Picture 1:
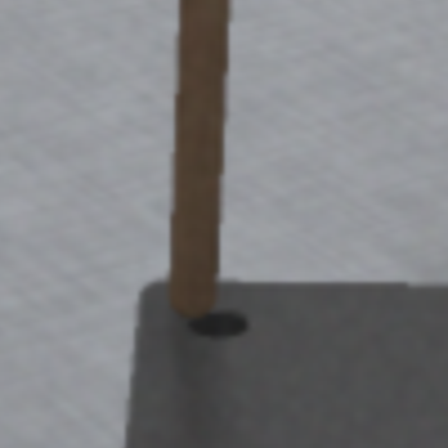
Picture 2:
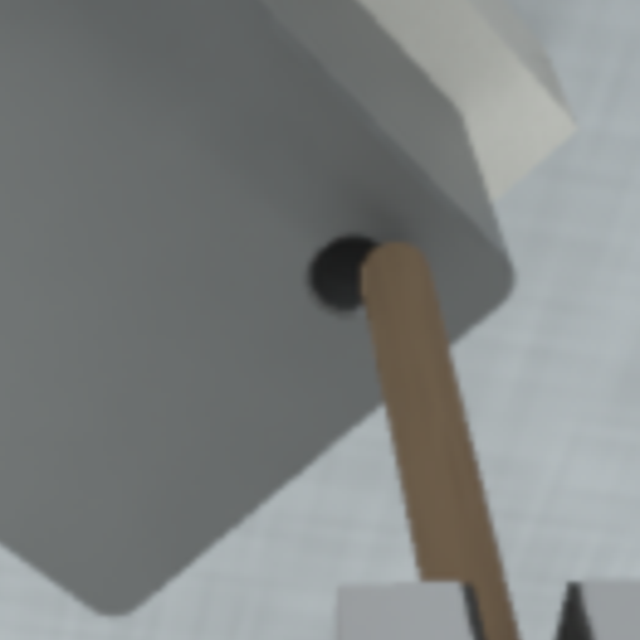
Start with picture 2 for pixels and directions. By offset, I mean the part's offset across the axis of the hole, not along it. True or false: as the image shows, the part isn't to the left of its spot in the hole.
True
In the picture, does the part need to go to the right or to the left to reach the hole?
It needs to go to the left.
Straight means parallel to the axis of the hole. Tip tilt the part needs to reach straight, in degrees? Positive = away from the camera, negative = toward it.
+2.1°
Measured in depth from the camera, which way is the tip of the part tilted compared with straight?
Toward the camera
